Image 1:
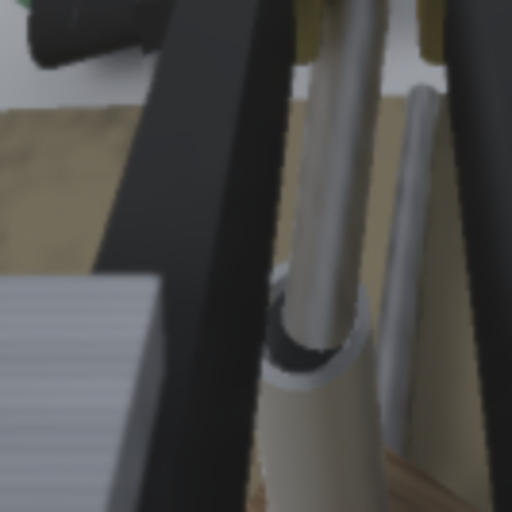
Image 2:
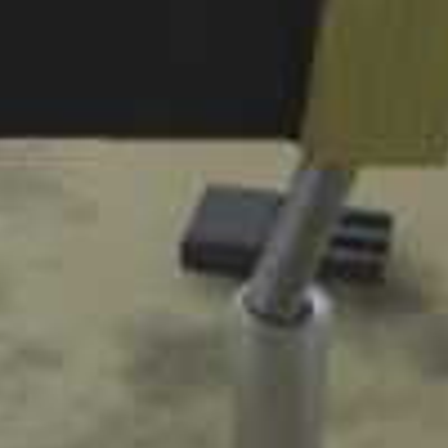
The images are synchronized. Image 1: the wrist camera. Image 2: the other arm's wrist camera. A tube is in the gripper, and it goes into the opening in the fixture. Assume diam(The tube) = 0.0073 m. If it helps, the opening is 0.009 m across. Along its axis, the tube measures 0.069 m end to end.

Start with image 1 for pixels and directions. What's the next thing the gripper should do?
Swing the tube's top 13.2° left and 12.0° towards the camera, pivoting on its tip. Shift the tube 1 mm left and 2 mm away from the camera. Then push it straight in.
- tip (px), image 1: [318, 318]
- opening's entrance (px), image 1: [306, 317]
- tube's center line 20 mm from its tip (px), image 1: [340, 125]
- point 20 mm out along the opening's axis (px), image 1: [286, 165]
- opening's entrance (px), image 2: [281, 303]
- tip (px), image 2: [273, 298]
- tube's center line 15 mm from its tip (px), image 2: [309, 212]
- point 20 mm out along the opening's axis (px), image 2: [287, 169]
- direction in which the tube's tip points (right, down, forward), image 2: [-0.29, 0.73, 0.62]
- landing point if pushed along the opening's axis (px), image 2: [273, 309]
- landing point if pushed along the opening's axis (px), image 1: [320, 331]
